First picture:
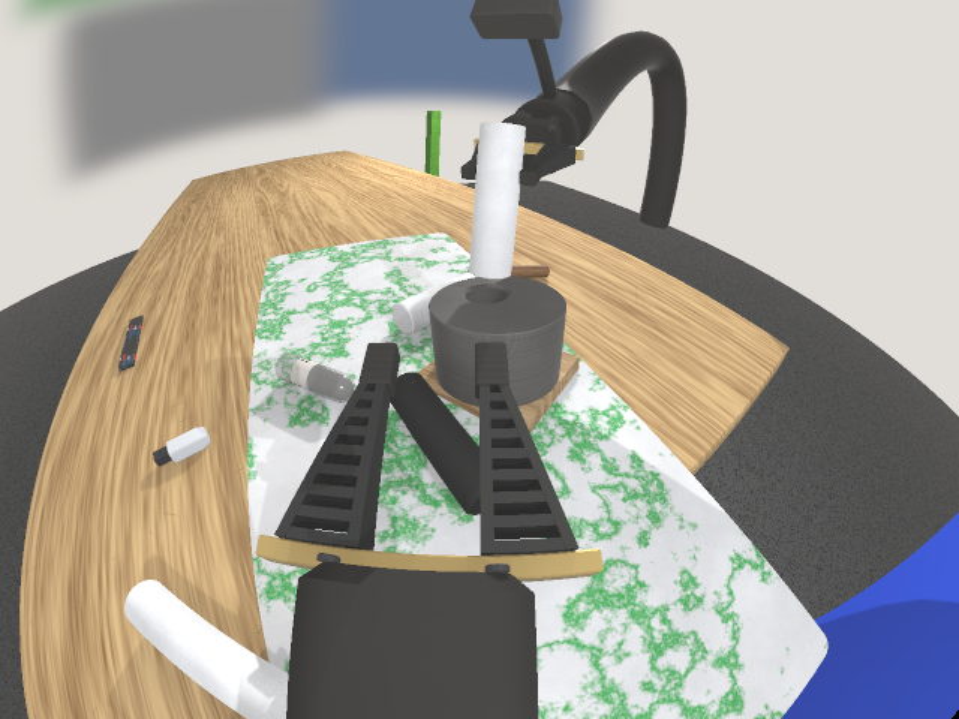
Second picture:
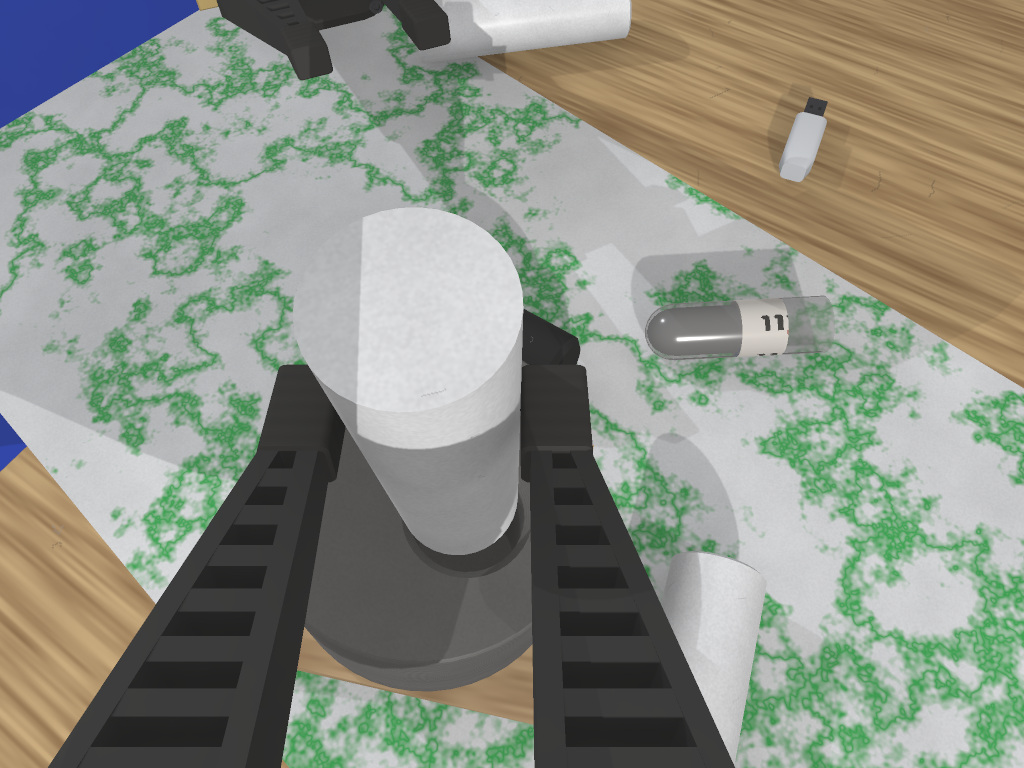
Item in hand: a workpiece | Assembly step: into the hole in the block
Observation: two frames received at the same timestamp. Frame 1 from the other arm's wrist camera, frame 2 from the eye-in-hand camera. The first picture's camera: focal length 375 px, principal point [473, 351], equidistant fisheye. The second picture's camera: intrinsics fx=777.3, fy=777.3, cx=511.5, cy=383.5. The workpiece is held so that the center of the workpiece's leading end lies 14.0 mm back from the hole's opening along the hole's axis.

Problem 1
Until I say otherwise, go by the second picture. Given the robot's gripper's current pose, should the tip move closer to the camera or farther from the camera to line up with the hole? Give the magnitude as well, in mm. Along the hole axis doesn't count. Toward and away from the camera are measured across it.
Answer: 0.9 mm farther

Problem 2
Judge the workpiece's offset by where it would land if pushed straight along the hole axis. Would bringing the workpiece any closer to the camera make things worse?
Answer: Yes

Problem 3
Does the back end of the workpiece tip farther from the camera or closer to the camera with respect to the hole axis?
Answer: Closer

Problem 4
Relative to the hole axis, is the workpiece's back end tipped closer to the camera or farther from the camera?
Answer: Closer

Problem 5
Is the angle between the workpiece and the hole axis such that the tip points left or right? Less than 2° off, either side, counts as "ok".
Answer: Right
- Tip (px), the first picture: [489, 273]
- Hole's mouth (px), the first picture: [486, 293]
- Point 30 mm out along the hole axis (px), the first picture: [485, 250]
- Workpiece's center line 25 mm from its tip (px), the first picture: [493, 236]
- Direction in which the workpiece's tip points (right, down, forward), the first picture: [-0.07, 0.88, 0.48]
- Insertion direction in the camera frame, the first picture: [0.03, 0.84, 0.54]
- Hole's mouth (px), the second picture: [467, 512]
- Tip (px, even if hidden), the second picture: [459, 496]
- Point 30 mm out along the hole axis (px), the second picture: [470, 468]
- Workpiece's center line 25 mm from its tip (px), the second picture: [451, 467]
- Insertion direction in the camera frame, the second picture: [-0.07, 0.47, 0.88]
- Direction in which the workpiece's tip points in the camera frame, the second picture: [0.00, 0.37, 0.93]
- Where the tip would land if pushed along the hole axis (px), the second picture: [458, 515]
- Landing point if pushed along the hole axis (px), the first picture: [490, 293]

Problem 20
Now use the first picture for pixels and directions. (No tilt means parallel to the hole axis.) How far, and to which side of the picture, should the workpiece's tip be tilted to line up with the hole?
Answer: 5.9° to the right

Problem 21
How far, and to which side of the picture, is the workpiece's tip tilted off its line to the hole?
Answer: 5.9° to the left
